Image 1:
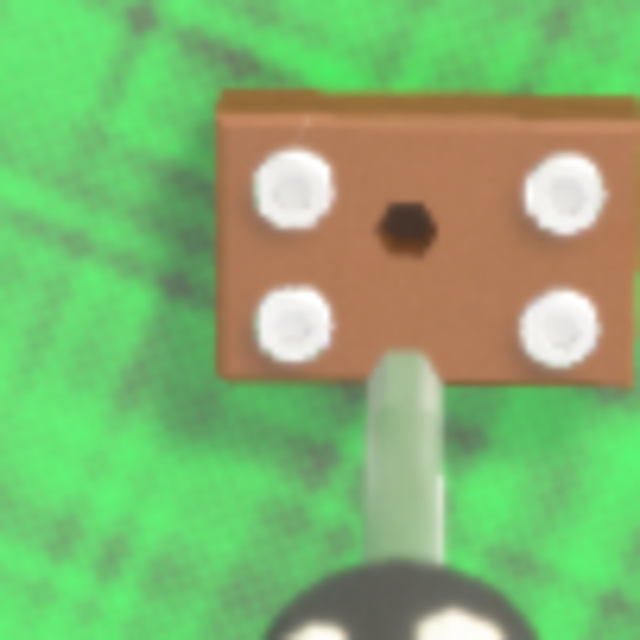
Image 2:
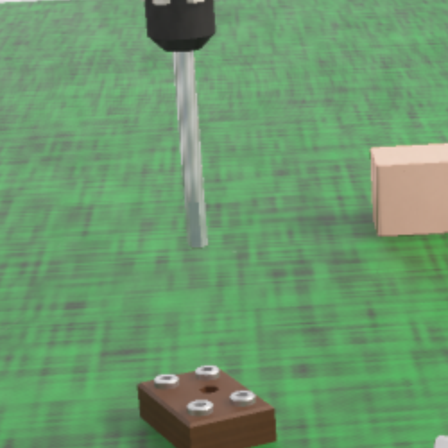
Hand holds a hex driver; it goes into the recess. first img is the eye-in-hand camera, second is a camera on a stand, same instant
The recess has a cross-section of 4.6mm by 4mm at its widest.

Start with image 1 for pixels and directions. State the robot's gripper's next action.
It's lined up and straight, so guide it straight in.
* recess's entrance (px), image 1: [406, 230]
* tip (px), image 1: [403, 379]
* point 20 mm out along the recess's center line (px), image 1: [405, 317]
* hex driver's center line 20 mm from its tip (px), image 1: [402, 503]
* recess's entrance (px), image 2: [209, 389]
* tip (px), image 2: [198, 246]
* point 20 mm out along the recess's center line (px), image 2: [202, 301]
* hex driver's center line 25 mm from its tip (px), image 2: [188, 128]
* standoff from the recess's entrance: 32.1 mm
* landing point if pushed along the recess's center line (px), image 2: [209, 389]
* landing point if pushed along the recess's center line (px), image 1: [406, 230]
